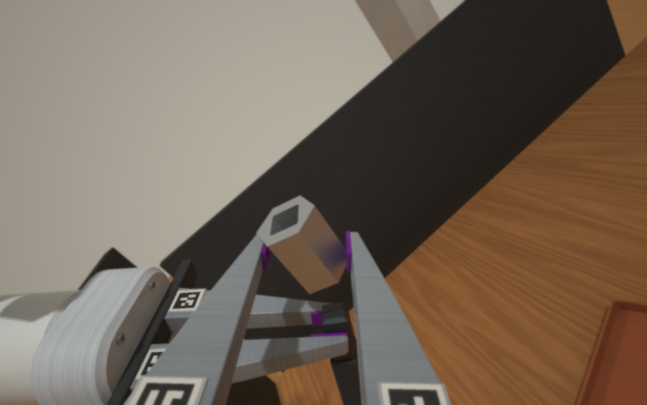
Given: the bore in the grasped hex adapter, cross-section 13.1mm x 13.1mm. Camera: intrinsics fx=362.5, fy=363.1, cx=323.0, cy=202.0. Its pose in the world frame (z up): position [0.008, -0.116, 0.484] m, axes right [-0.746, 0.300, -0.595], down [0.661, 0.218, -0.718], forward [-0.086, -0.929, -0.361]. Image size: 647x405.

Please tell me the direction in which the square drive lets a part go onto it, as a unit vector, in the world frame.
[0.37, -0.21, -0.91]
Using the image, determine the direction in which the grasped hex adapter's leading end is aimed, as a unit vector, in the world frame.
[0.05, -0.19, -0.98]
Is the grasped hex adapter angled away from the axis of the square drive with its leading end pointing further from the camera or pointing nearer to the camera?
Further
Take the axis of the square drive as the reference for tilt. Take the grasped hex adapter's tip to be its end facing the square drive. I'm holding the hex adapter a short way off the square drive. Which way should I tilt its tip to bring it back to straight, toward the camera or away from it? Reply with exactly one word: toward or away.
toward
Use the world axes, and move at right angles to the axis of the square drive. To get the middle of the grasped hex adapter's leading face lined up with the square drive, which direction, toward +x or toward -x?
+x
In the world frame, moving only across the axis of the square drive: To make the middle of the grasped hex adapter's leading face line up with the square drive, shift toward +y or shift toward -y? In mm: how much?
+y, 2 mm
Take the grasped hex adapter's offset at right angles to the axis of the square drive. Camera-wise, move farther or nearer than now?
Nearer
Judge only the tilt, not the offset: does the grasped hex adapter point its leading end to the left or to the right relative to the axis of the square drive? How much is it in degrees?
Right, 18.2 degrees
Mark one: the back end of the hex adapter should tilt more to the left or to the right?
right
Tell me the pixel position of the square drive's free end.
(333, 310)
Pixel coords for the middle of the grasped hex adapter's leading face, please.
(323, 267)
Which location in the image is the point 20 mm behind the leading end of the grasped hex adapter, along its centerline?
(300, 239)
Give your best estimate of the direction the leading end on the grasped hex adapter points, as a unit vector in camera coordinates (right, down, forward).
[0.49, 0.70, 0.52]
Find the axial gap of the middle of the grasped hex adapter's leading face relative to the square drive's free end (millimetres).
25 mm
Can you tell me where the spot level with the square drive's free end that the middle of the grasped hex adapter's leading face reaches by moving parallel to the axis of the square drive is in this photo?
(333, 307)
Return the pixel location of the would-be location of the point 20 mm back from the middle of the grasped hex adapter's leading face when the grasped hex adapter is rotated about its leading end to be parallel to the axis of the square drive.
(313, 232)
